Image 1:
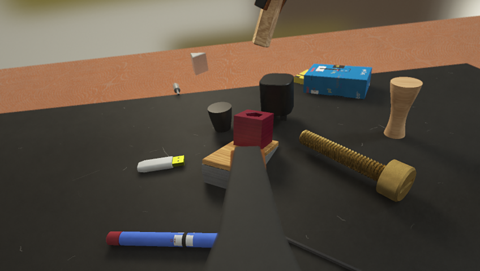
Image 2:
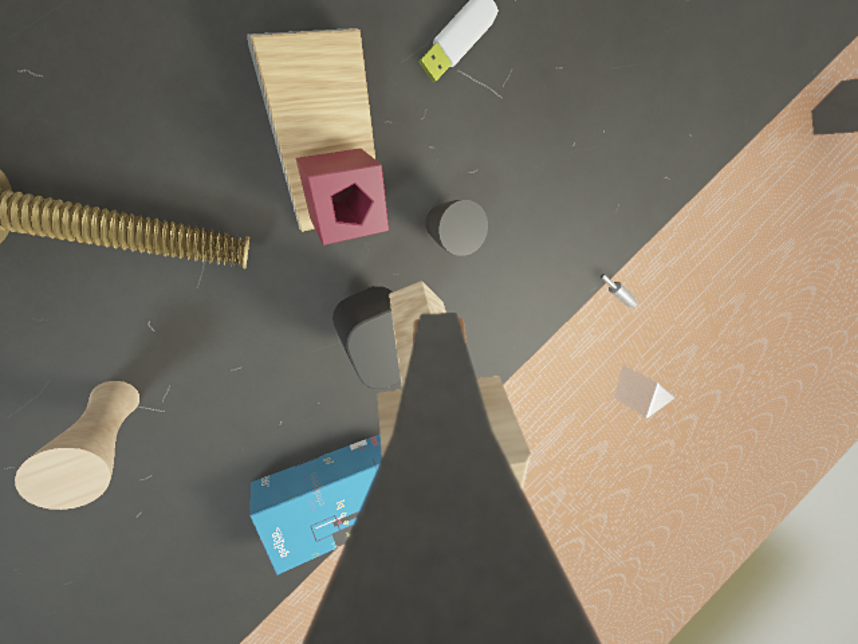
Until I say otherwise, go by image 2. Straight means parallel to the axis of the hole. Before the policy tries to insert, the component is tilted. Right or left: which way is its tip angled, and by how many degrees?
Right, 15 degrees
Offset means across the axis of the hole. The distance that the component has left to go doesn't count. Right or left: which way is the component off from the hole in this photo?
It's off to the right.
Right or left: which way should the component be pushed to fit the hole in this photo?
It should be pushed to the left.
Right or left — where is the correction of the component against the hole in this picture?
Left
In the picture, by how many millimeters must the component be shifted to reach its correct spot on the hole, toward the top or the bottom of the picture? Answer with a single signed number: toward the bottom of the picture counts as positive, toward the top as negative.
-9.9 mm
